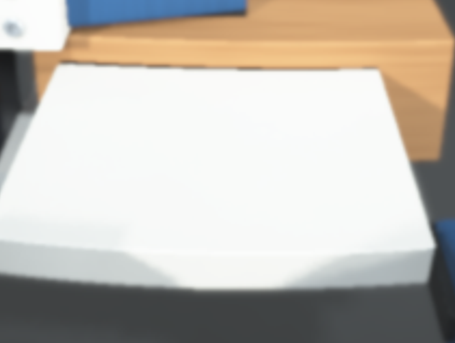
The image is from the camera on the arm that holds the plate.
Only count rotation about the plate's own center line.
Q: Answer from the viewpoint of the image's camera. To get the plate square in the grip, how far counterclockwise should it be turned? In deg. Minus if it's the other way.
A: 0.0
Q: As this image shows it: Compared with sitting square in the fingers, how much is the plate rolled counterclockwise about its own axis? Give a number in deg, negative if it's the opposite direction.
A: 0.0
